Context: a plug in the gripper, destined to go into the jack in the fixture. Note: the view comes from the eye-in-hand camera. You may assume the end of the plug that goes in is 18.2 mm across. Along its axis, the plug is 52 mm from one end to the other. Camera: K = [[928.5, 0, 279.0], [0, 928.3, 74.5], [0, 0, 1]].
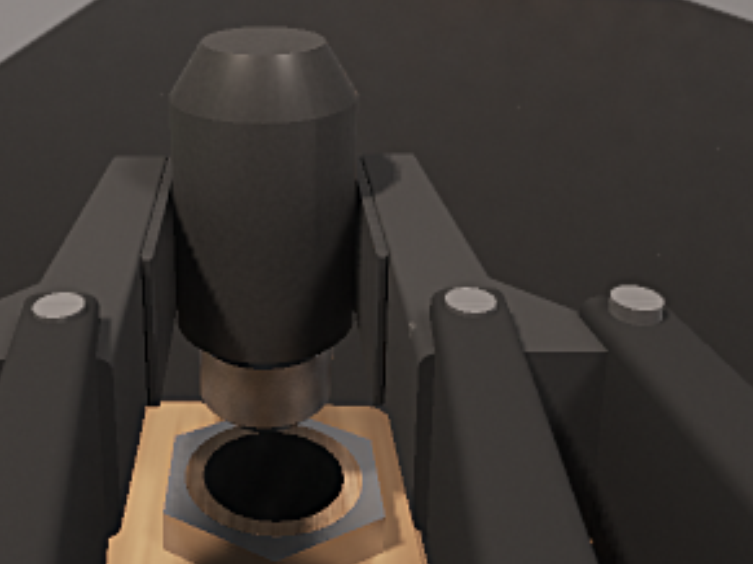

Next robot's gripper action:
Tilt the plug's top 2.1 degrees right and 2.6 degrees to the far side, pivoting on its tip. Move the plug 1.4 mm right and 6.2 mm to the near side. Then push it straight in.
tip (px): (266,403)
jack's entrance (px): (273,474)
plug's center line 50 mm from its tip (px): (263,56)
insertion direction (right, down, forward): [-0.03, 0.97, 0.22]
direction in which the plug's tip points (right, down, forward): [0.00, 0.96, 0.26]
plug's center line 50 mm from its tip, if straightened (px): (278,52)
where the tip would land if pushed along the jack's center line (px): (264,445)
